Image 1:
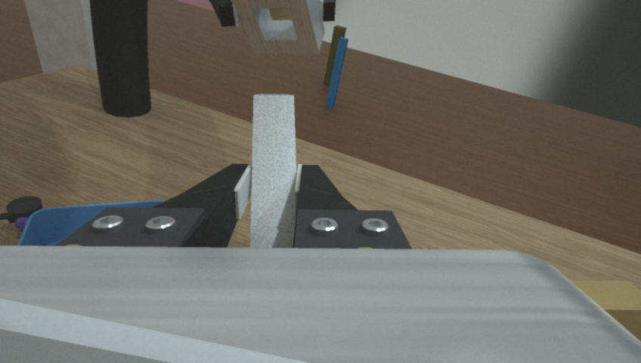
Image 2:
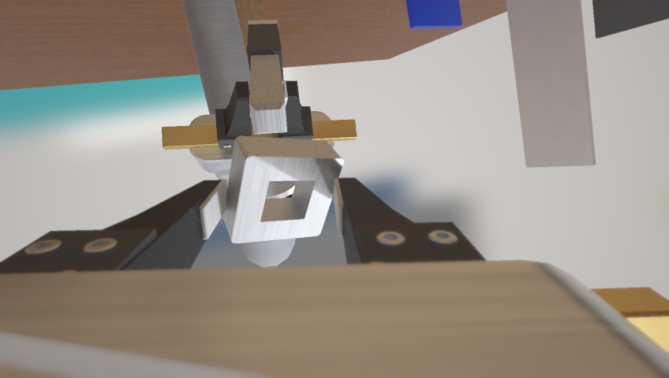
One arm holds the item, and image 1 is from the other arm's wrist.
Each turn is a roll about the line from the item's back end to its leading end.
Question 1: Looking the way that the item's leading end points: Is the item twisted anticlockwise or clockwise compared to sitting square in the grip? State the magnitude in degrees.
clockwise, 17 degrees
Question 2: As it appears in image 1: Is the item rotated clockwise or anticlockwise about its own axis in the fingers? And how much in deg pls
anticlockwise, 17 degrees
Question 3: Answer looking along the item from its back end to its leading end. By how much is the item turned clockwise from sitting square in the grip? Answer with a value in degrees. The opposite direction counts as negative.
17
